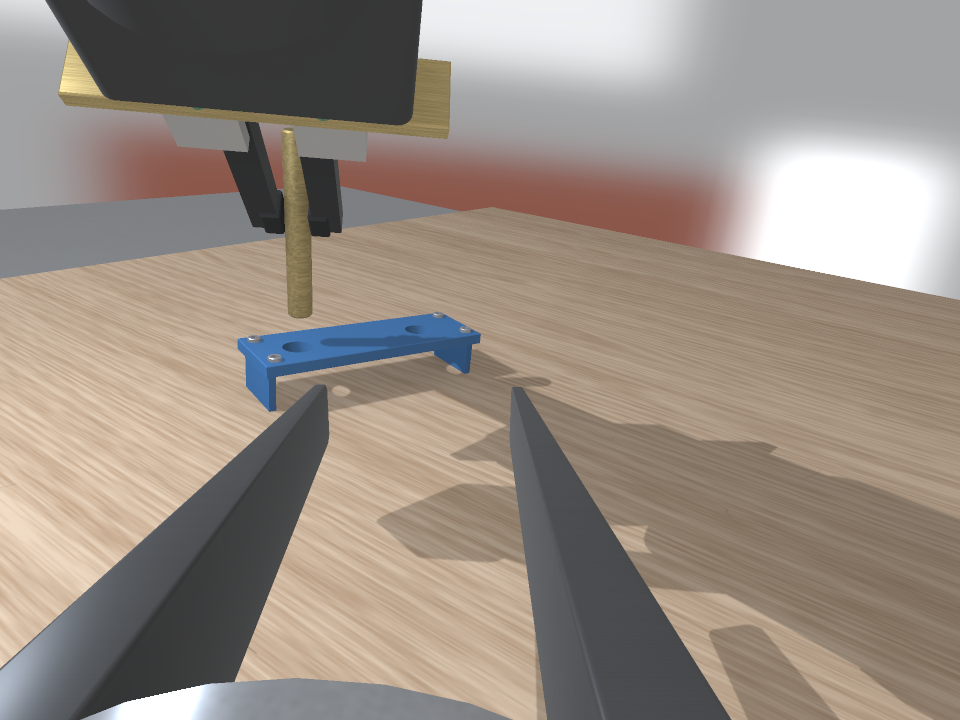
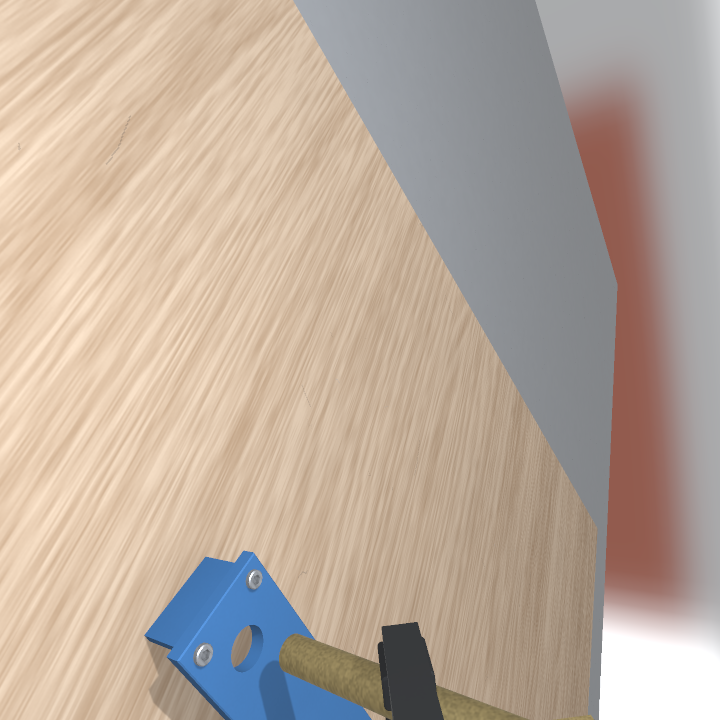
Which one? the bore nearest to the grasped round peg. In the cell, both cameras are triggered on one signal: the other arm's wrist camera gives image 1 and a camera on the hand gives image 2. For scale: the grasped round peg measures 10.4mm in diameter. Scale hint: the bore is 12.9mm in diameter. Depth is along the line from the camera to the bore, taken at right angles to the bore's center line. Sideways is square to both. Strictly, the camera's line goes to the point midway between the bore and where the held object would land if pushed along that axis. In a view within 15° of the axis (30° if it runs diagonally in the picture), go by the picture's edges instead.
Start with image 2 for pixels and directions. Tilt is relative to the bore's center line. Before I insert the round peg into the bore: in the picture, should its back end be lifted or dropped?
Lifted
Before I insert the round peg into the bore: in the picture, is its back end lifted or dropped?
Dropped
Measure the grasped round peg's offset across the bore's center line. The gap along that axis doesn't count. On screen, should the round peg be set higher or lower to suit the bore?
lower
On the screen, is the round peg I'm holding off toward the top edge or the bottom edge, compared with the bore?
top
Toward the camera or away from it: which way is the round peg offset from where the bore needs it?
Away
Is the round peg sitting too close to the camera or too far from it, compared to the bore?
Too far
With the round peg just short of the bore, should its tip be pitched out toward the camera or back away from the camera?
Out toward the camera
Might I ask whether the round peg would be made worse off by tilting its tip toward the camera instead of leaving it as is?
No
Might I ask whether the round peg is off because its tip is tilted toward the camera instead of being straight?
No
